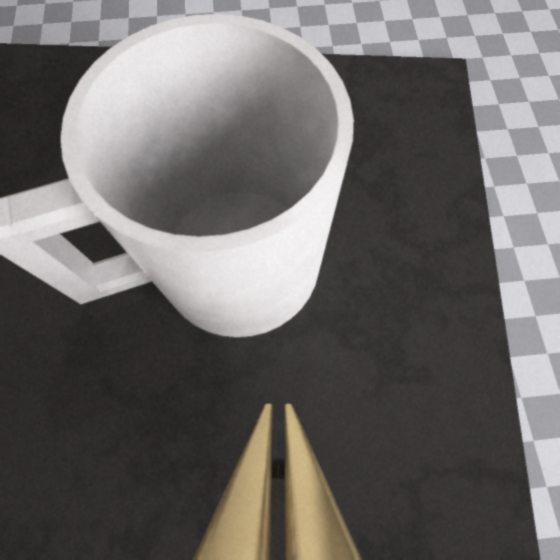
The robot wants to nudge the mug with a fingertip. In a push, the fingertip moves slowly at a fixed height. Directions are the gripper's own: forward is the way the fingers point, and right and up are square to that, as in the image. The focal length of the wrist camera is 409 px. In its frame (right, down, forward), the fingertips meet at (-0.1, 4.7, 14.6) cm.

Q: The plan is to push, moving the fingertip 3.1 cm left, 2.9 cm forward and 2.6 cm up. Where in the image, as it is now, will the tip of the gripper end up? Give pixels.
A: (198, 305)

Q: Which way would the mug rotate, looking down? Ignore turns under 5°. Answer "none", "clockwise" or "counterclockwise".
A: clockwise

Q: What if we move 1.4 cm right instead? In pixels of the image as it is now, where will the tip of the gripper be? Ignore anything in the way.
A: (316, 412)

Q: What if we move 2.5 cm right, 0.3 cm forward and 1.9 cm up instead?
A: (352, 367)

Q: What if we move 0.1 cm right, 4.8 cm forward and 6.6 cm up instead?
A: (282, 190)

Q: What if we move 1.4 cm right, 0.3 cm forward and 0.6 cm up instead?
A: (318, 393)
